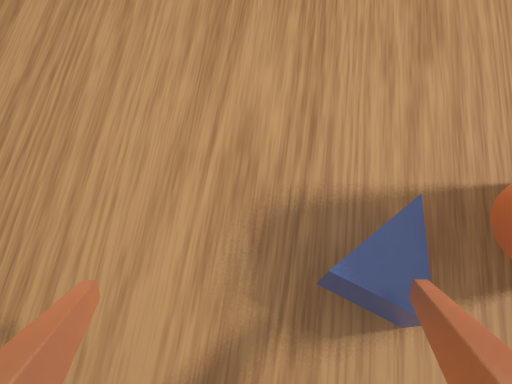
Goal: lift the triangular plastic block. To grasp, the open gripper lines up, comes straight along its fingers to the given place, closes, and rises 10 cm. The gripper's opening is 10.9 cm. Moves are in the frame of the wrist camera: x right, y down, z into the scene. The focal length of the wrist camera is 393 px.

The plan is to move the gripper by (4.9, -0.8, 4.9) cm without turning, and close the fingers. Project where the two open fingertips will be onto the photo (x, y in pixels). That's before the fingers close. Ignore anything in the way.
(243, 246) and (473, 245)

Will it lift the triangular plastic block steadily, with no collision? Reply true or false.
true

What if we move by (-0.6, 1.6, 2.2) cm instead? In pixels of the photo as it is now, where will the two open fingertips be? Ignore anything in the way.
(104, 314) and (373, 313)

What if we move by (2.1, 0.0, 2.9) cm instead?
(175, 271) and (433, 271)
